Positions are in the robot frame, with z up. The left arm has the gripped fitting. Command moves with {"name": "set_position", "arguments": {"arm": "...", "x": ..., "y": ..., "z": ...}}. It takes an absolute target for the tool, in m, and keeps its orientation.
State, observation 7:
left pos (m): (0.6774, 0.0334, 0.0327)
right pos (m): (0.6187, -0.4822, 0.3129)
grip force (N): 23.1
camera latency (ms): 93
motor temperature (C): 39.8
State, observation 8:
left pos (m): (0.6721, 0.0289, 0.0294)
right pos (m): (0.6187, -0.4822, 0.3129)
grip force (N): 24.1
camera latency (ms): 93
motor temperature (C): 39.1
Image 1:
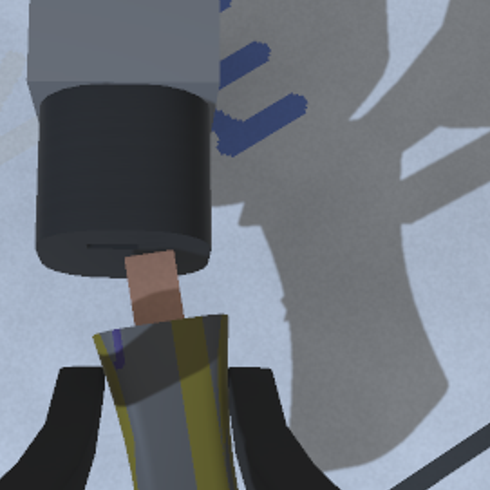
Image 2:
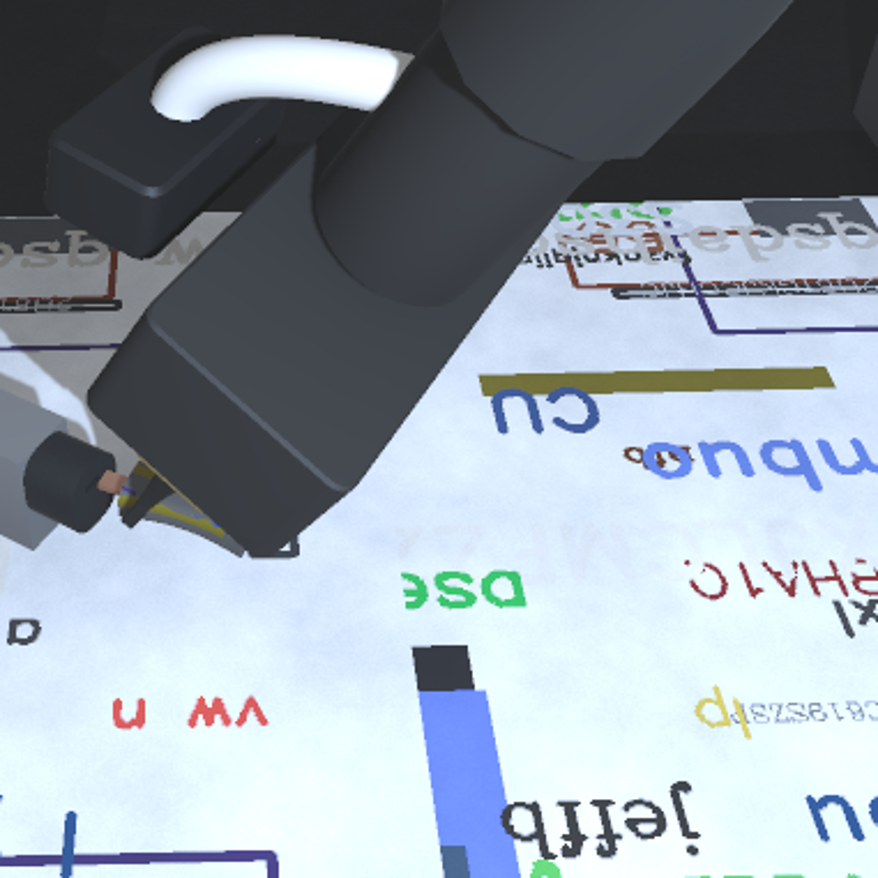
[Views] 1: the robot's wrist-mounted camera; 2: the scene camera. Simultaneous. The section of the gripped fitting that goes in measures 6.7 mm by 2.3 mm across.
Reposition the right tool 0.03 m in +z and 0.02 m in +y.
{"name": "set_position", "arguments": {"arm": "right", "x": 0.6187, "y": -0.4622, "z": 0.3429}}
